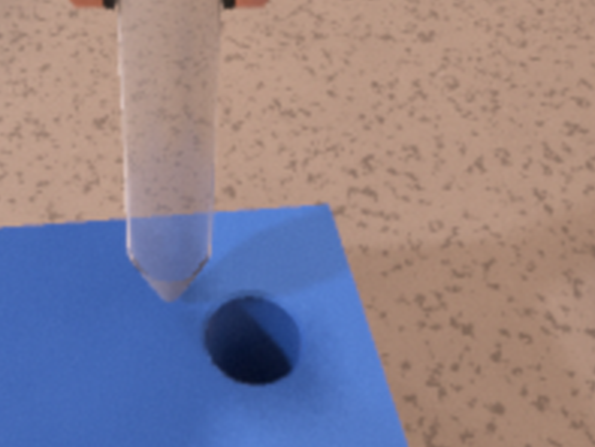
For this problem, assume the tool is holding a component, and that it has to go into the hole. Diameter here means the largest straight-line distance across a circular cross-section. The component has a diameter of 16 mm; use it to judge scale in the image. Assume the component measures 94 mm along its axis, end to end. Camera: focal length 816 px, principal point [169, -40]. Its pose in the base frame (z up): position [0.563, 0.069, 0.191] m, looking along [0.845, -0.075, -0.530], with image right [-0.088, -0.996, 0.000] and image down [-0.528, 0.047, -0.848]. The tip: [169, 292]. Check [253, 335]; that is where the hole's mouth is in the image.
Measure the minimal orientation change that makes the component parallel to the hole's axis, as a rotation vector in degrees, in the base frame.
[0, 0, 0]
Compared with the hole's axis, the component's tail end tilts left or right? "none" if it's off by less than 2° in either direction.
none
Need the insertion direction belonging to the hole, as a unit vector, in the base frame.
[0.00, 0.00, -1.00]
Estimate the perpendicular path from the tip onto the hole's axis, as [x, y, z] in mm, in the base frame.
[-8.5, -15.6, 0.0]
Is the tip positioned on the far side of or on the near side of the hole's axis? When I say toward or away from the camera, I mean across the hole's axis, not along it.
Far side
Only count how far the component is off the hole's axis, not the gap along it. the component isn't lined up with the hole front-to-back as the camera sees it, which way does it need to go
forward, toward the camera
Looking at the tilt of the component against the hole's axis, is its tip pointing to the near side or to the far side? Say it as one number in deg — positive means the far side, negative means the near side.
+0.3
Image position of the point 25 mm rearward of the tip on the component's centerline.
[169, 207]
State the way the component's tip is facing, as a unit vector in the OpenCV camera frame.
[0.00, 0.85, 0.53]
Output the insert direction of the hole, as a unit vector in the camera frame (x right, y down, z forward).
[0.00, 0.85, 0.53]
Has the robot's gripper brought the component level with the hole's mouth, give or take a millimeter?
No
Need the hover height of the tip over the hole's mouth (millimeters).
3.3
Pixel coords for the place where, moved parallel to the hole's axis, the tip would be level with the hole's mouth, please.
[169, 303]
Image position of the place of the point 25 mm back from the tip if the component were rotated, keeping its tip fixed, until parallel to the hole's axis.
[169, 206]
